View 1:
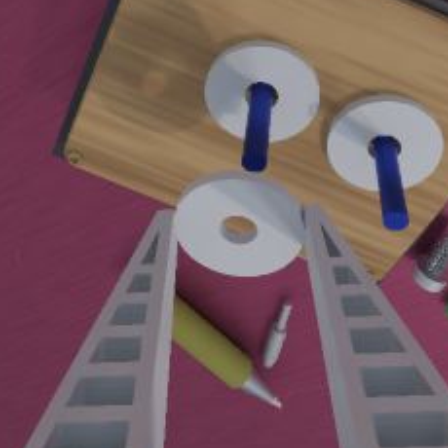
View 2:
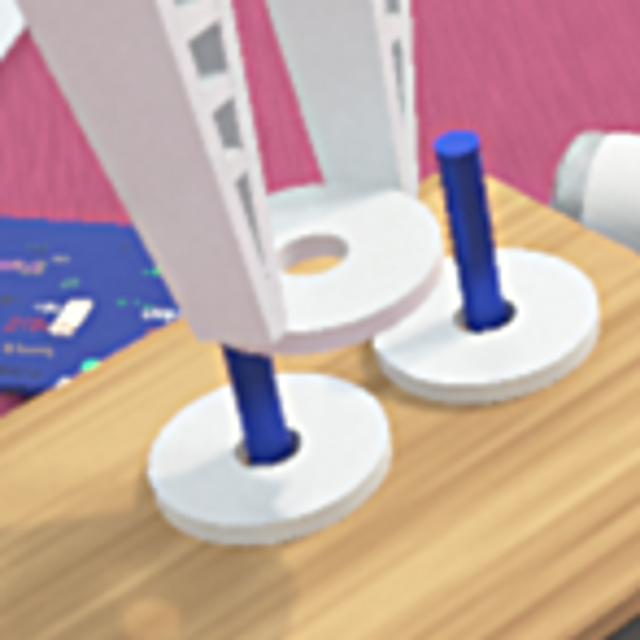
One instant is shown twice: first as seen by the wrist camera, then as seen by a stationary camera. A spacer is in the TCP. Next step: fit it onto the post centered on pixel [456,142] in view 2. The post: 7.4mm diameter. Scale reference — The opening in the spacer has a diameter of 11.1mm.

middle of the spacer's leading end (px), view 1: [239, 219]
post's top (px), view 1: [396, 221]
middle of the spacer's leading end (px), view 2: [316, 278]
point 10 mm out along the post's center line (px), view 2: [447, 88]
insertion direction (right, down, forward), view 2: [0.08, 0.82, 0.56]
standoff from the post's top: 4.2 mm
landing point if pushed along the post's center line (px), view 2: [321, 302]
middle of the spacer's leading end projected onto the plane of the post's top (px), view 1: [241, 209]
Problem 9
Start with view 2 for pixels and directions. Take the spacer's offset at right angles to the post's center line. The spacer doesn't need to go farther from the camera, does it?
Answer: Yes, it does.
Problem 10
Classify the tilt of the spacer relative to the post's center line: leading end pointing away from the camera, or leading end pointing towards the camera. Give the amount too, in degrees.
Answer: 0°
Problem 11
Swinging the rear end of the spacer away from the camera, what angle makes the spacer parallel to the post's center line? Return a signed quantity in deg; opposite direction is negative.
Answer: 0
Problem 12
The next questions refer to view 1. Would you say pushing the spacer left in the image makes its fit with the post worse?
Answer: Yes
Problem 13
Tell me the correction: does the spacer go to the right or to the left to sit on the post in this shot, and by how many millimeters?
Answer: To the right, 44.7 millimeters
